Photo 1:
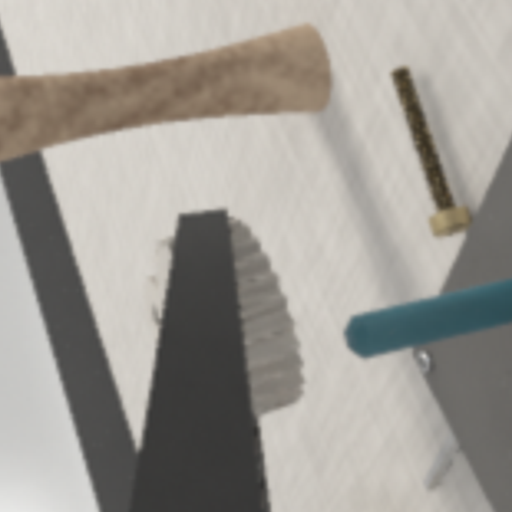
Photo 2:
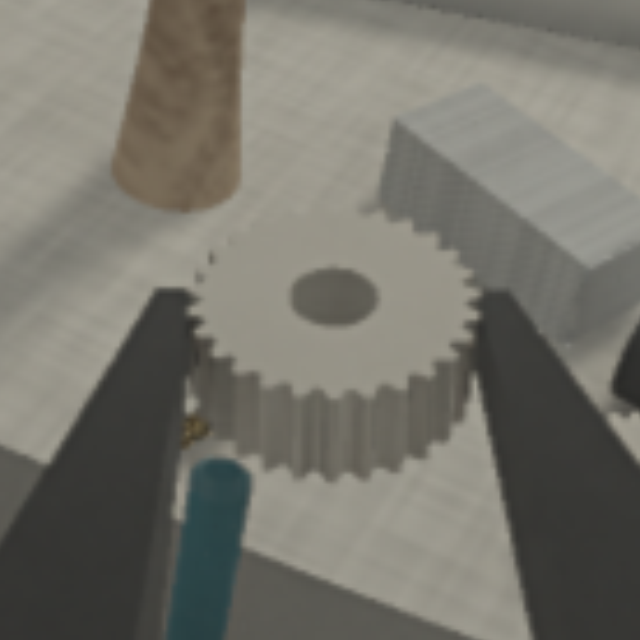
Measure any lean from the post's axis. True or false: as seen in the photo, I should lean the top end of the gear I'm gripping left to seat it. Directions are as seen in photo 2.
False
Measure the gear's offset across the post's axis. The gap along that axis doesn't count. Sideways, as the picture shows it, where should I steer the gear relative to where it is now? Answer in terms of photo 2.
Further left
